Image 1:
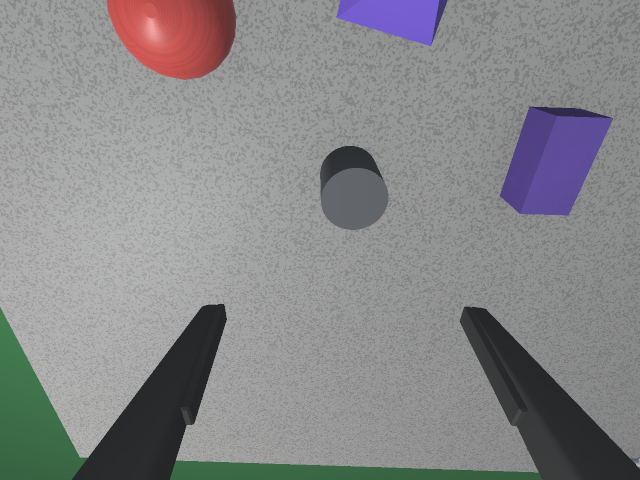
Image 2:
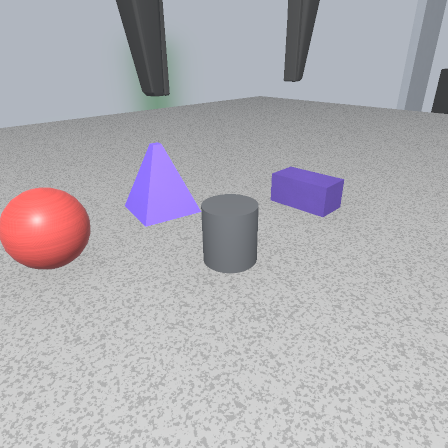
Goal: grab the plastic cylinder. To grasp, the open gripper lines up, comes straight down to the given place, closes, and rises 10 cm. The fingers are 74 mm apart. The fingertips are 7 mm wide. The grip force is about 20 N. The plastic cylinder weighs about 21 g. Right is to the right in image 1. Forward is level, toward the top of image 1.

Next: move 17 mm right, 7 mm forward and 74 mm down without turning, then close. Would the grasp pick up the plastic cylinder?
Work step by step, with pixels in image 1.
Open fingertips: [293, 194] and [444, 197]
Their height above the table: 17 mm
Way in: clear.
The fingers overlap it by 16 mm from their tips.
Width at the pads: 28 mm
Once gripped, the pads press on it about 10° from head-on.
Weight: about 21 g
Center of mass: [351, 186], 5 mm horizontally from the middle of where it's gripped
The pads can hold that.
Answer: Yes.
